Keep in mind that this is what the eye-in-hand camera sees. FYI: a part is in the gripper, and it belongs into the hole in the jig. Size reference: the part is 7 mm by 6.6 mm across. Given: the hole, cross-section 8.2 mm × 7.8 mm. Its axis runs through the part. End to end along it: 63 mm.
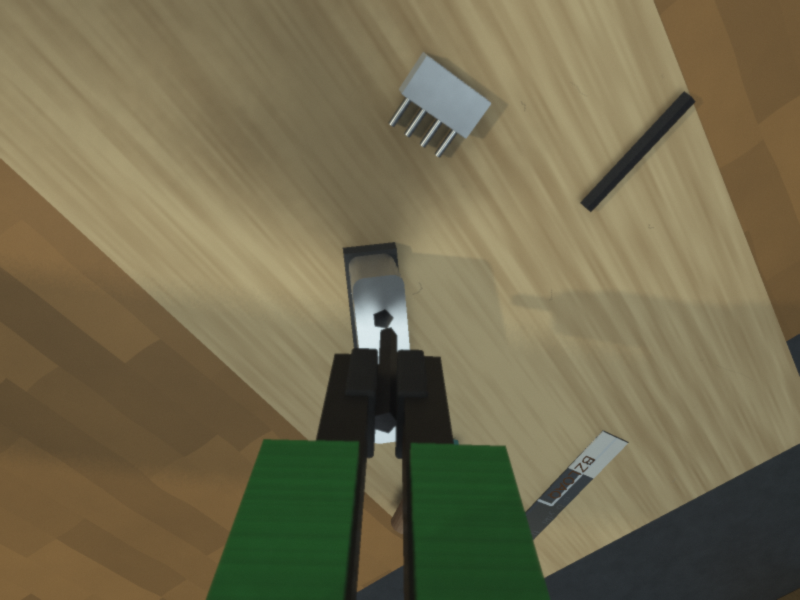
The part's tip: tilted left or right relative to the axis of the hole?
Right
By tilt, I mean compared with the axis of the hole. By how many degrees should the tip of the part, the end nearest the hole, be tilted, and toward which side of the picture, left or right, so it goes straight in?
7° to the left
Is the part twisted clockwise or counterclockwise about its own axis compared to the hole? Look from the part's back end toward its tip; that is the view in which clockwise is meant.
Clockwise
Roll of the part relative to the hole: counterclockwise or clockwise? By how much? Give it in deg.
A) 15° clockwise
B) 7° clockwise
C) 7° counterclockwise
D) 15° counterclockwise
B
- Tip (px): (388, 335)
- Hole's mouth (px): (382, 319)
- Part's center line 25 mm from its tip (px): (387, 364)
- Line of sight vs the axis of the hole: 20°
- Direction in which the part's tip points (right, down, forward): [-0.01, -0.35, 0.94]
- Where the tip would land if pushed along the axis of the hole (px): (383, 319)
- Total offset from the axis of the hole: 0.02 cm
